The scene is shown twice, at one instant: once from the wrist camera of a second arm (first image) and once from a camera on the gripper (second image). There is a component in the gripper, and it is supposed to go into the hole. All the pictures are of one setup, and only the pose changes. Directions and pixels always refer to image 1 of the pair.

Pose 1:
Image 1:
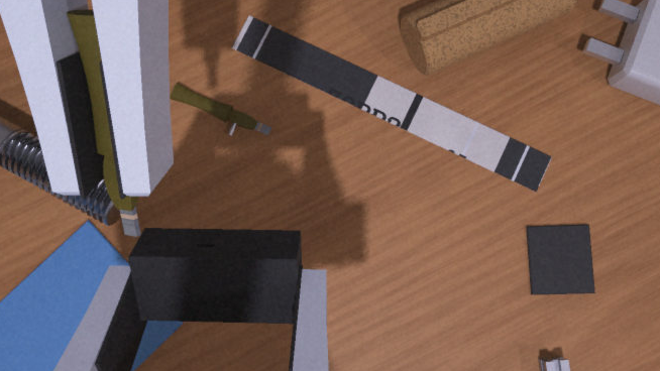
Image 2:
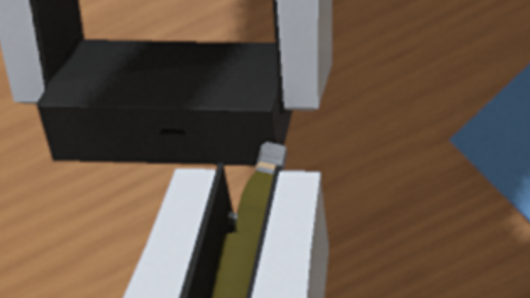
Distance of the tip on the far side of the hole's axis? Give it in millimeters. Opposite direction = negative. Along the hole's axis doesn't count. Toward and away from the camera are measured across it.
6.5
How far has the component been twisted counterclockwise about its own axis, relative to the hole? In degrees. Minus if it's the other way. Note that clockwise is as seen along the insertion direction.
-15
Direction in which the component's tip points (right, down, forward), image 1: [0.01, 0.88, 0.47]
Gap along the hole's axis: 2.2 mm

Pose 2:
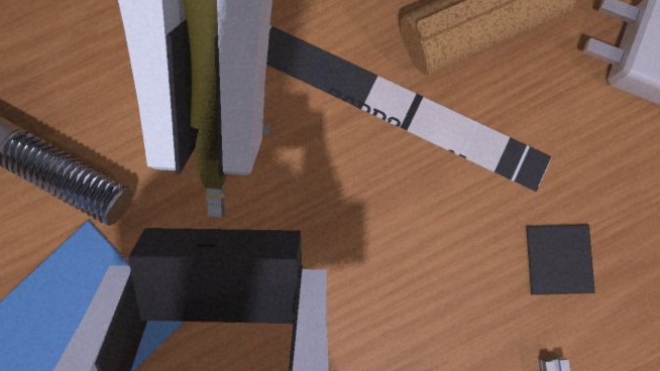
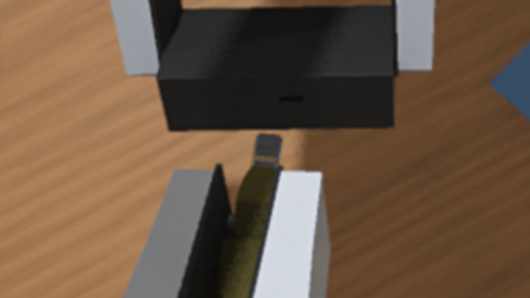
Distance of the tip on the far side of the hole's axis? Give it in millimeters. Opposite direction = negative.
0.1
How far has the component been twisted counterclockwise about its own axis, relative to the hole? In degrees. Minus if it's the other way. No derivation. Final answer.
-9
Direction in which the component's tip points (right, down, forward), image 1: [-0.02, 0.91, 0.41]
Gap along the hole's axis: 7.6 mm
